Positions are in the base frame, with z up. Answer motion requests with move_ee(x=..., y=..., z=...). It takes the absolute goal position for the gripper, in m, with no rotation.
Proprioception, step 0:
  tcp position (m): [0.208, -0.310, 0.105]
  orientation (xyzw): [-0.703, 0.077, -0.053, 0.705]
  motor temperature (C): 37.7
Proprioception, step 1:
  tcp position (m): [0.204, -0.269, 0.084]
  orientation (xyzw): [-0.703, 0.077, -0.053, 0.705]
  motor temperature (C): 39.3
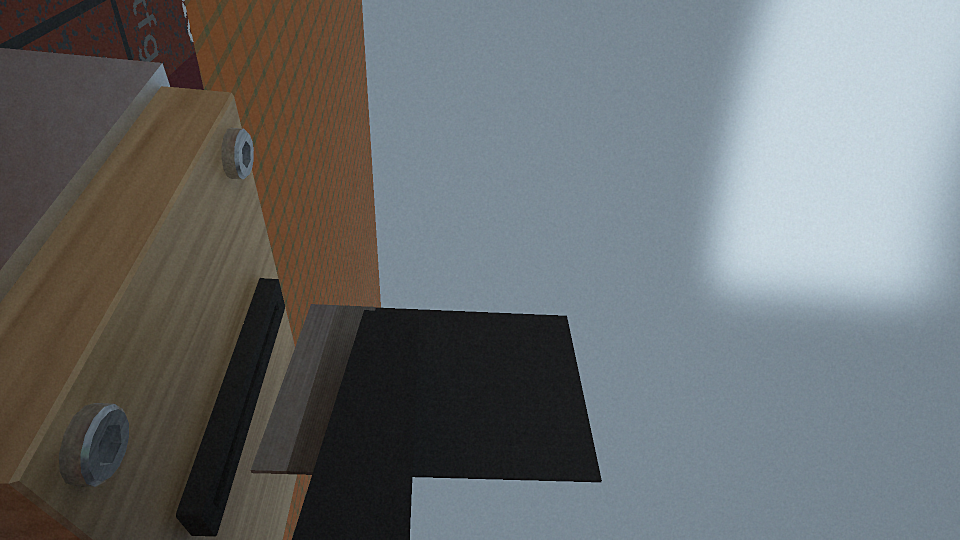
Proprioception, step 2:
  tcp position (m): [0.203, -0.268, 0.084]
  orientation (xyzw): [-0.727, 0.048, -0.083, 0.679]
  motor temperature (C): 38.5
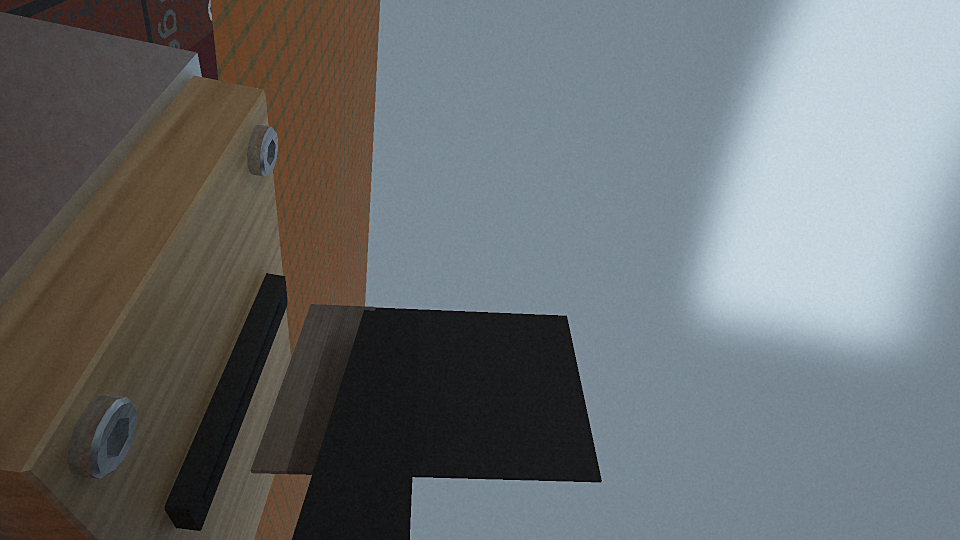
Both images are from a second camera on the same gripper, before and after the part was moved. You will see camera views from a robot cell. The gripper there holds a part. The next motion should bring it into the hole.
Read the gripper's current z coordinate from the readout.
0.084 m
